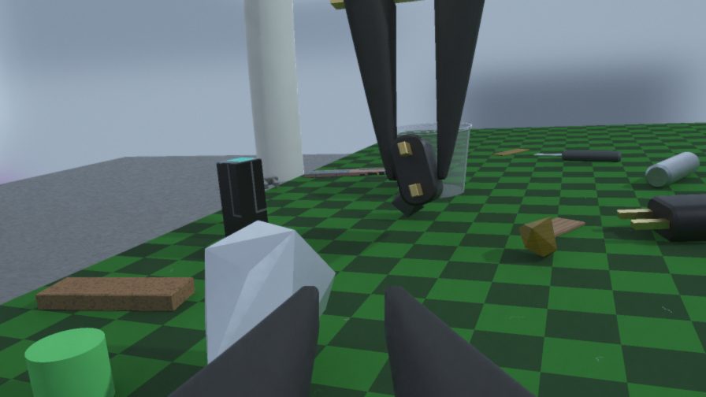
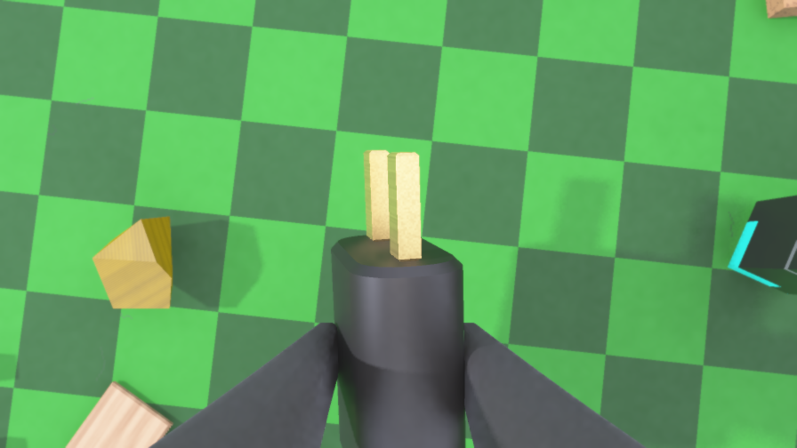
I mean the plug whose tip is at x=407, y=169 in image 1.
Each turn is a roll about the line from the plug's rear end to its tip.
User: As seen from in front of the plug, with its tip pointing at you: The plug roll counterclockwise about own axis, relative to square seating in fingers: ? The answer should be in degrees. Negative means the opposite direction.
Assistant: 13.8
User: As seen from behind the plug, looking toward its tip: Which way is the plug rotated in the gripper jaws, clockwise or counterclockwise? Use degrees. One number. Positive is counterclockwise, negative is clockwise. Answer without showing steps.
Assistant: -13.8
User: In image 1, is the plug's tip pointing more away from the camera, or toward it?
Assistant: toward
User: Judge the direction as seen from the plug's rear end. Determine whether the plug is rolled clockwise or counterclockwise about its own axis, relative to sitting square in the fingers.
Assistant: clockwise
